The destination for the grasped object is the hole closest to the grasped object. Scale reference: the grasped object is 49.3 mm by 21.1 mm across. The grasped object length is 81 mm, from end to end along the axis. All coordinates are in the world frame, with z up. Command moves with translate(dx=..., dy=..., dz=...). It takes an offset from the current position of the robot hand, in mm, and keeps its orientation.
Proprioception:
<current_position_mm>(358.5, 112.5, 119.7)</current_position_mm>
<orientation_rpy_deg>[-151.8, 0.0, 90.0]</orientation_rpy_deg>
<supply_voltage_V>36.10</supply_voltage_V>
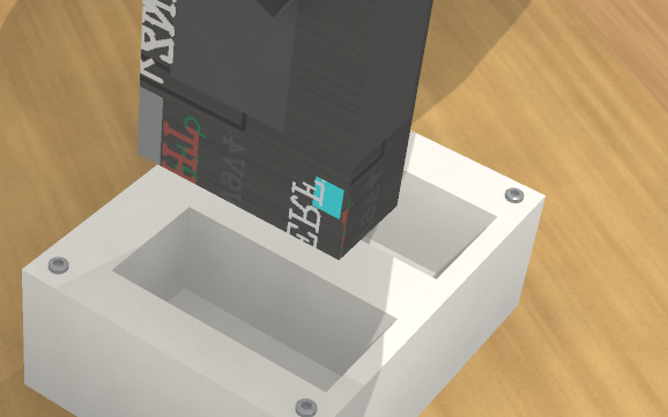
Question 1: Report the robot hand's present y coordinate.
112.5 mm
